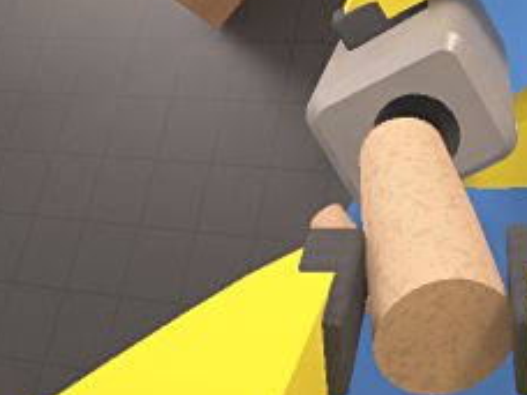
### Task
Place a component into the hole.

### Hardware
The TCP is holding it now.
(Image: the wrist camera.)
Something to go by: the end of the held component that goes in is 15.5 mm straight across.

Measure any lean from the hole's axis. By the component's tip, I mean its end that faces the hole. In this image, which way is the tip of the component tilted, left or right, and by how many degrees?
Left, 13 degrees
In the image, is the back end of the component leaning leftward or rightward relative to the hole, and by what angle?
Rightward, 13°
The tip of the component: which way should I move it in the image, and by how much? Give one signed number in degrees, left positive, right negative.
-13°
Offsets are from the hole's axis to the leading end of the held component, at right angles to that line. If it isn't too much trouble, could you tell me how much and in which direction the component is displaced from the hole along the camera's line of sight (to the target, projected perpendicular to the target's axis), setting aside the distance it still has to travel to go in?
4.4 mm toward the camera
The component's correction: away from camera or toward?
Away from the camera.
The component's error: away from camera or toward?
Toward the camera.
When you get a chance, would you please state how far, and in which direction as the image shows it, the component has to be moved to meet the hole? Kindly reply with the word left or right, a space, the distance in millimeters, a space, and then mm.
right 1.7 mm
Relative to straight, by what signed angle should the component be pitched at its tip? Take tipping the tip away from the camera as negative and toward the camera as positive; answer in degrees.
-5°
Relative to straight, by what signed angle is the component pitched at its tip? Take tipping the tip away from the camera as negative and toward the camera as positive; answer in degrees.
+5°
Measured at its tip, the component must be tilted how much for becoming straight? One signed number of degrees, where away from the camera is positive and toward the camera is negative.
+5°
